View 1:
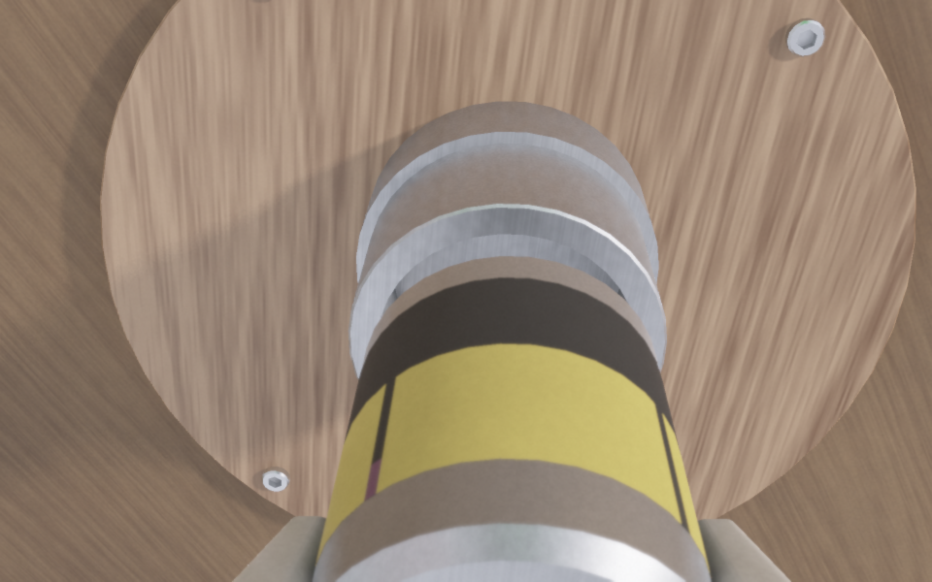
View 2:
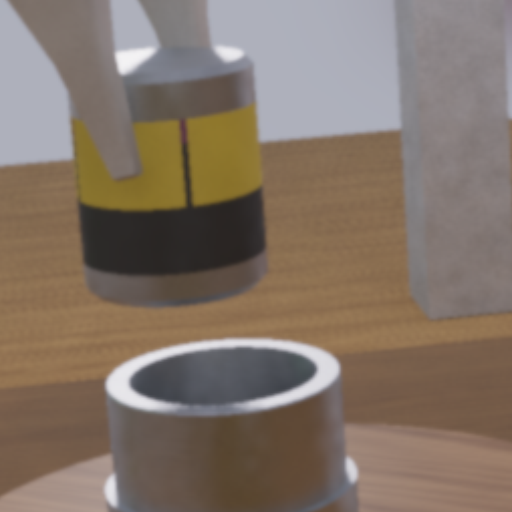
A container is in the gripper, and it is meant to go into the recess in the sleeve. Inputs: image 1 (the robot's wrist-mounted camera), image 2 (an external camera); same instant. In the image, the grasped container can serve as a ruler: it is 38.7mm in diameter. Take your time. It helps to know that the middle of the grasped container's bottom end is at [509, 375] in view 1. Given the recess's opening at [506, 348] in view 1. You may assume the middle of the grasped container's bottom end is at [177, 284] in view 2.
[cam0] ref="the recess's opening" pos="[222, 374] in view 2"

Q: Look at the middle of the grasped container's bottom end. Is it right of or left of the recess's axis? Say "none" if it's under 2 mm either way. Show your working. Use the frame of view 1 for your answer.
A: Leading end at [509, 375], recess at [506, 348]
Gap along the axis ≈ 19.3 mm
Pushed straight in, it lands at [509, 300]
Its miss has a component of 2.7 px right
Scale that way ≈ 6.51 px/mm
Offset = 2.7 / 6.51 = 0.4 mm
=> none

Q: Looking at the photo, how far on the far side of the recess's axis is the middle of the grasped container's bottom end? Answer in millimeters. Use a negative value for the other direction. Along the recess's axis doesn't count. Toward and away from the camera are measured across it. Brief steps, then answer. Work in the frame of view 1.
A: View 1: leading end at [509, 375], recess at [506, 348]
View 2: leading end at [177, 284], recess at [222, 374]
Let g be the gap along the axis, d the offset away from view 1's camera, and s the offset to the right in view 1
s ≈ 0.4 mm
In view 1 it looks 3.6 mm out along the axis: 0.57 g + 0.82 d = 3.6
In view 2 it looks 19.5 mm out along the axis: 0.95 g - 0.12 d + 0.28 s = 19.5
Solving: g = 19.3 mm, d = -9.0 mm
=> -9.0
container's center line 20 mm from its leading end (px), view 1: [509, 479]
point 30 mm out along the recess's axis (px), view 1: [506, 481]
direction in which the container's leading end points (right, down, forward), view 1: [0.04, -0.51, 0.86]
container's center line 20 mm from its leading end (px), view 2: [169, 192]
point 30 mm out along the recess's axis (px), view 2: [212, 237]
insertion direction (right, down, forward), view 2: [0.07, 0.97, 0.21]
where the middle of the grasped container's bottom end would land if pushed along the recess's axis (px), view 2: [184, 371]

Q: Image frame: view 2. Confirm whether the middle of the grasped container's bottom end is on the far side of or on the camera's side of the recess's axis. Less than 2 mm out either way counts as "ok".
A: far side
